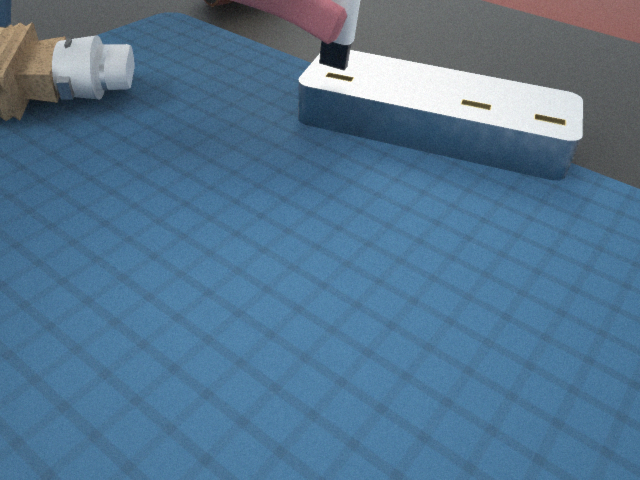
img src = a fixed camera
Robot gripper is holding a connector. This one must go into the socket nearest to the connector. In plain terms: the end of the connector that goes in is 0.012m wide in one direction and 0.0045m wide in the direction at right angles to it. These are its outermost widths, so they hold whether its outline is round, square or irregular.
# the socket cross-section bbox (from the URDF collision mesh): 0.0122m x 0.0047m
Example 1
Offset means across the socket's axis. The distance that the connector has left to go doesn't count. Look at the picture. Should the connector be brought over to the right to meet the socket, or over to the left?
right
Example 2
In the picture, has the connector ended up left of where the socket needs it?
Yes
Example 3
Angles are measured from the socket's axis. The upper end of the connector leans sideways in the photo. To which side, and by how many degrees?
Right, 4°
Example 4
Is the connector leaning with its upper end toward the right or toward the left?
Its upper end is leaning toward the right.
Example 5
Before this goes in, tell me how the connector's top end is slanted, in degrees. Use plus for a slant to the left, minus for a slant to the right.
-4°
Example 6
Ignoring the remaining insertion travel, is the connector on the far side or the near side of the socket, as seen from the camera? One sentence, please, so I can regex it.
It is on the near side.
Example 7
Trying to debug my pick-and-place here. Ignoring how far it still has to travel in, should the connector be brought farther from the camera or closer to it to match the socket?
Farther
